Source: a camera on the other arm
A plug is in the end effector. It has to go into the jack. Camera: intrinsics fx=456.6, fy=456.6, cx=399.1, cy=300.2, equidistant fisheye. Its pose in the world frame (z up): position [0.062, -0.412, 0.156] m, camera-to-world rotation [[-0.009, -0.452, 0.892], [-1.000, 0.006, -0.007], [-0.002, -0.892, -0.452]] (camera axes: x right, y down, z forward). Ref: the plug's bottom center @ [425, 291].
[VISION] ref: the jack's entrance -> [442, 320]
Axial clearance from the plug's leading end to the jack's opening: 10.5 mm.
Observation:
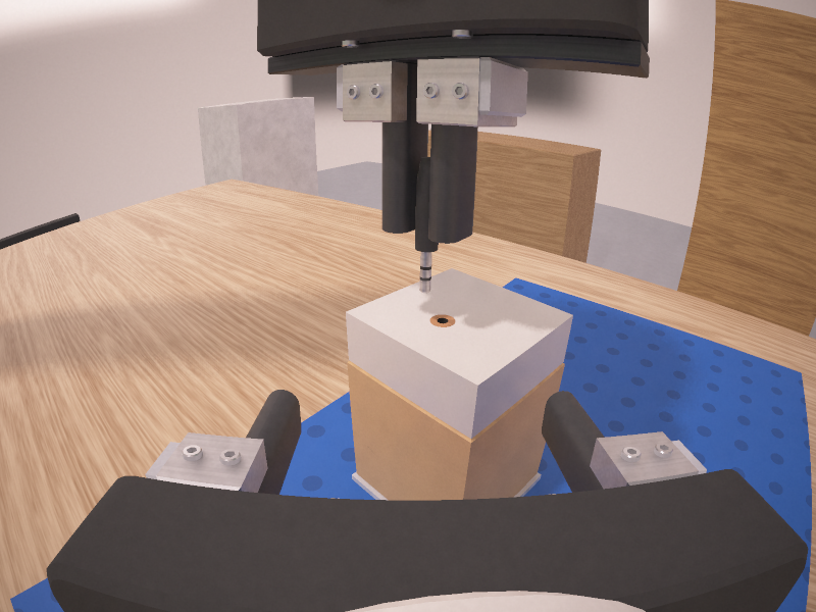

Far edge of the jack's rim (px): [442, 318]
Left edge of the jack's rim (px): [436, 320]
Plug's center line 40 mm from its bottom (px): [429, 162]
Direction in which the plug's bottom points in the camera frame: [-0.01, 0.91, 0.41]
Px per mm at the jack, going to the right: 3.1
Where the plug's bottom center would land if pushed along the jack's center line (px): [424, 321]
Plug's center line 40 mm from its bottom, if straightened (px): [427, 163]
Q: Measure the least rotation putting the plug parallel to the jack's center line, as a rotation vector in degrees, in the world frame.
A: [-1, -3, 0]
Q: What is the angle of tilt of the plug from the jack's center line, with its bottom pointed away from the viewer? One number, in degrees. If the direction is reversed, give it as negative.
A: -3
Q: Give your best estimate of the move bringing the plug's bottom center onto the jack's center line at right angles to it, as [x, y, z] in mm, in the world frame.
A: [0.0, -6.0, 0.0]
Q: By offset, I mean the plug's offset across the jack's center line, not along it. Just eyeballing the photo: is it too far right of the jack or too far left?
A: It's too far left.
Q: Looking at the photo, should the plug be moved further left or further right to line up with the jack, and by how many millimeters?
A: Further right, 5.9 mm
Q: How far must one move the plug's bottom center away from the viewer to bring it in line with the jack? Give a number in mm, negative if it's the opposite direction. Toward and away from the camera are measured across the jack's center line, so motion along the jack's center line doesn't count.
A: 0.6
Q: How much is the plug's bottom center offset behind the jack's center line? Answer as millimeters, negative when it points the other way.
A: -0.6
